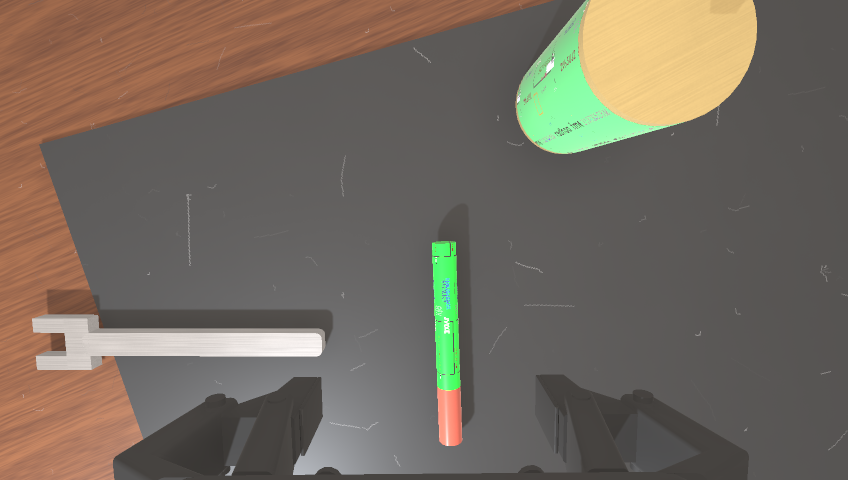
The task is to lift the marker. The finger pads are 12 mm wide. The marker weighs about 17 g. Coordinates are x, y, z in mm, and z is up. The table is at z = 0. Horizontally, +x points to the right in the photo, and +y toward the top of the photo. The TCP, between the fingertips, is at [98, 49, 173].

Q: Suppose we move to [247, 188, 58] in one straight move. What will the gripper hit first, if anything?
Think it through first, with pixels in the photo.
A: Path of the gripper's tip: [428, 395] to [712, 39]
Height above the table: 173 mm to 58 mm
After 154 mm, a finger hits the can at [597, 86].
Answer: The can
